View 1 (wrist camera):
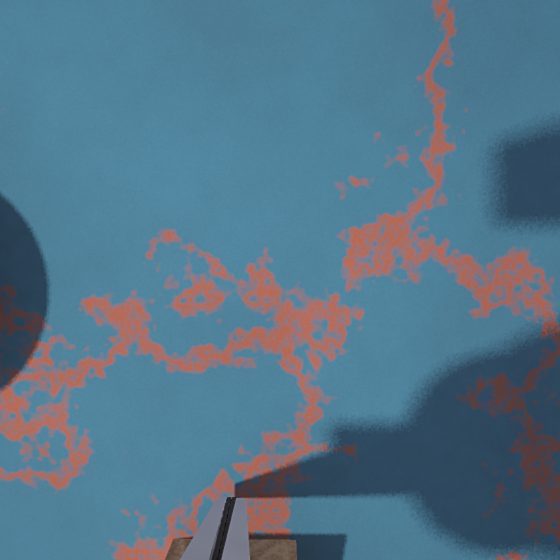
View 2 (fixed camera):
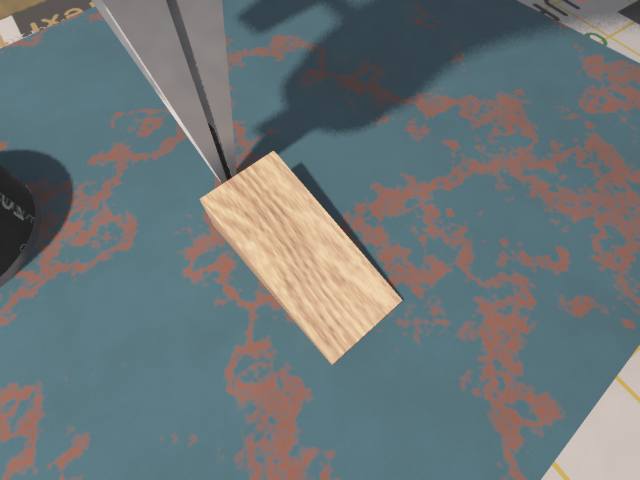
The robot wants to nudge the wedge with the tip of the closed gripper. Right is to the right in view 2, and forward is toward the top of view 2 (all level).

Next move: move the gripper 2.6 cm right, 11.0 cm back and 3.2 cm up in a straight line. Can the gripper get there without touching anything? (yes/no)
no
